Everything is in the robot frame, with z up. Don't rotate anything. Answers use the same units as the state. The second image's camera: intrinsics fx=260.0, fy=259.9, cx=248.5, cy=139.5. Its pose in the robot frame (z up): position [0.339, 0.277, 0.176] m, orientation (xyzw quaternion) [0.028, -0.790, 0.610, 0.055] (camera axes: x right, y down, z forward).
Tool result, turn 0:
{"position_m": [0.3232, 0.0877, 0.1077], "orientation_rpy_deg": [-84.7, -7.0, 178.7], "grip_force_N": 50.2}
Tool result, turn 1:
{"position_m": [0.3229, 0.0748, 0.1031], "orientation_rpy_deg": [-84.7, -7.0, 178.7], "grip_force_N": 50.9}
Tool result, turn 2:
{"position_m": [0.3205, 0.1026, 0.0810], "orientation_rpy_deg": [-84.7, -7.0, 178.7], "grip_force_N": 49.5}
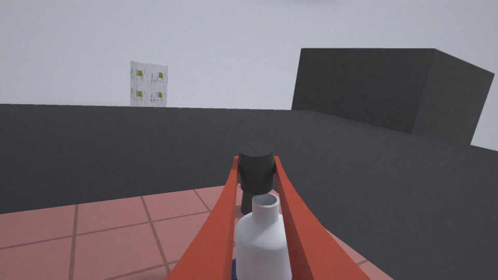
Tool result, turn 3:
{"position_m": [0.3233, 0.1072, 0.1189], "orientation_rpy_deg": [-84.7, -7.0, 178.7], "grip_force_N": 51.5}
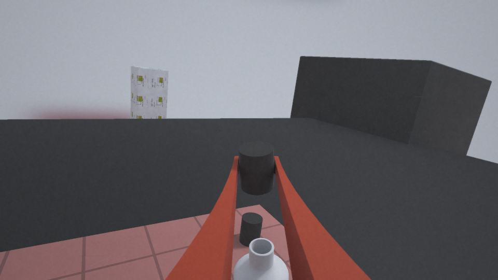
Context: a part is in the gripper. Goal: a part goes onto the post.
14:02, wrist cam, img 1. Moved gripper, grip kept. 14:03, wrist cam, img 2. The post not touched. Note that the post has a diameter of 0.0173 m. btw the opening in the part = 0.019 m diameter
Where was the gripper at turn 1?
[0.3229, 0.0748, 0.1031]
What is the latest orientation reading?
[-84.7, -7.0, 178.7]
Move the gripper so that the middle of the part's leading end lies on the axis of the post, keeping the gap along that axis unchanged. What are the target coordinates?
[0.3203, 0.1182, 0.1183]
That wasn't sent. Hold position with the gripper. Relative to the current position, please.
[0.0000, 0.0000, 0.0000]
